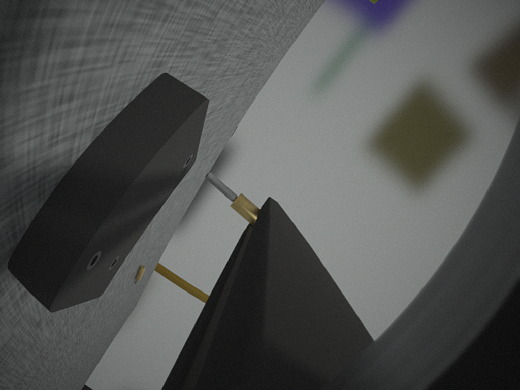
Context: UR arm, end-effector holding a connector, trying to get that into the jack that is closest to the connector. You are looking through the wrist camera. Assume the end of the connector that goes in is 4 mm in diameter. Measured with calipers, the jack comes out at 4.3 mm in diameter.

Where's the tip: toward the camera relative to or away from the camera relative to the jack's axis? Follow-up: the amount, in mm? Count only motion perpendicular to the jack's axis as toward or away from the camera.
Unclear from this view: somewhere between 7.0 mm toward and 4.0 mm away. A closer look or another angle would help.
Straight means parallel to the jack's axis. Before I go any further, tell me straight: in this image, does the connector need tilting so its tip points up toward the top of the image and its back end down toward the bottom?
No
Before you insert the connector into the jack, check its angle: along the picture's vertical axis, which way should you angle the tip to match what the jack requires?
Down
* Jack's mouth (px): (188, 161)
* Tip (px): (207, 174)
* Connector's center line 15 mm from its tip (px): (230, 195)
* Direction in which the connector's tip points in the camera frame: [-0.75, -0.66, -0.04]
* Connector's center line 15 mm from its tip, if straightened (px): (233, 192)
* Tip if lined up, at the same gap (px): (207, 174)
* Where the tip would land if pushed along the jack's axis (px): (187, 161)
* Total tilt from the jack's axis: 7 degrees
